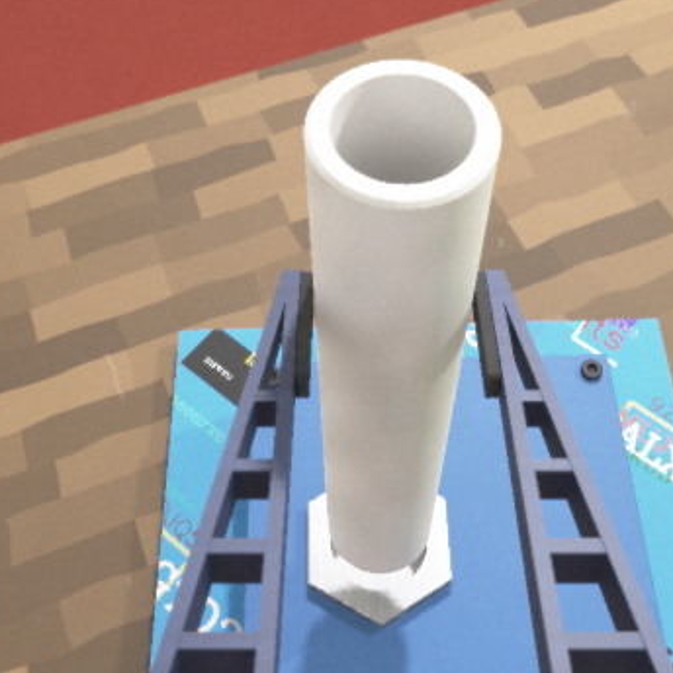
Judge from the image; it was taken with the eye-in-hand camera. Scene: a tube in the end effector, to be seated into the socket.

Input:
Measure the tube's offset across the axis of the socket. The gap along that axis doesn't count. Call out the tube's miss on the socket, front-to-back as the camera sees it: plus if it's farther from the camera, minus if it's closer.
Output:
-3.1 mm
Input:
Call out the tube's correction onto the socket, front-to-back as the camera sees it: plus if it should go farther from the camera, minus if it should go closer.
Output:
+3.1 mm
